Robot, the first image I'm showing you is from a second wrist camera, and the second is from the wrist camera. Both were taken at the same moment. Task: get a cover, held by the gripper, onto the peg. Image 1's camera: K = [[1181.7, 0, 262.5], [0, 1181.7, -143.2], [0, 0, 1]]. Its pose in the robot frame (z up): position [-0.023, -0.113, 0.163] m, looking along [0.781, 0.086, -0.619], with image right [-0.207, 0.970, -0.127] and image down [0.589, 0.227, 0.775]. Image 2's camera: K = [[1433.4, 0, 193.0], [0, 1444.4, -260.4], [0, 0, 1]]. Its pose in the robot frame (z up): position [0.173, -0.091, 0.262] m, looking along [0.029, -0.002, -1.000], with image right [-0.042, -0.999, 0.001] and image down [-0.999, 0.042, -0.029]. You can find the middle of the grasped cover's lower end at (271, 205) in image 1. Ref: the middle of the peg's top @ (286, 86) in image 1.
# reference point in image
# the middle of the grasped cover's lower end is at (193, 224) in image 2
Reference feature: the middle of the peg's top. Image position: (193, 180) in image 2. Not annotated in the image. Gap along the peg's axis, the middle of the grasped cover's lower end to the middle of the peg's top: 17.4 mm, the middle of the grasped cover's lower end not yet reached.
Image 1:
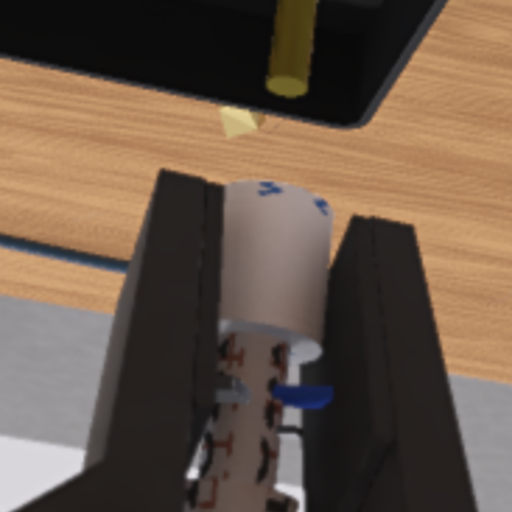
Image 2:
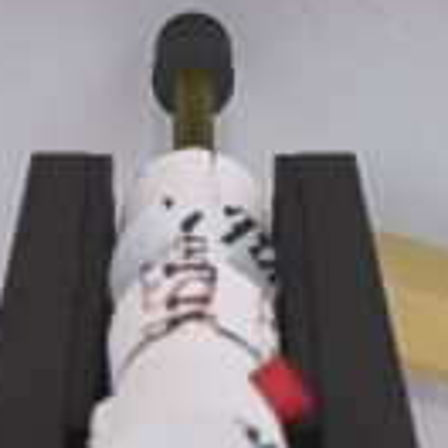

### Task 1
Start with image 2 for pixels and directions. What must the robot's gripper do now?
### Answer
It's lined up and straight, so slide it straight on.
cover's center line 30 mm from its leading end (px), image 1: (239, 455)
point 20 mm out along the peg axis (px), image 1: (269, 224)
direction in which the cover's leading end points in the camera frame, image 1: [0.13, -0.78, 0.62]
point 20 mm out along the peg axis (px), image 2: (193, 231)
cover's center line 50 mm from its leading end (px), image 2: (193, 427)
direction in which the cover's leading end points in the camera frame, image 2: [0.00, 0.03, 1.00]
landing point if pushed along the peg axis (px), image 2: (193, 180)
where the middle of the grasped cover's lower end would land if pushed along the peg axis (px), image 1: (286, 86)
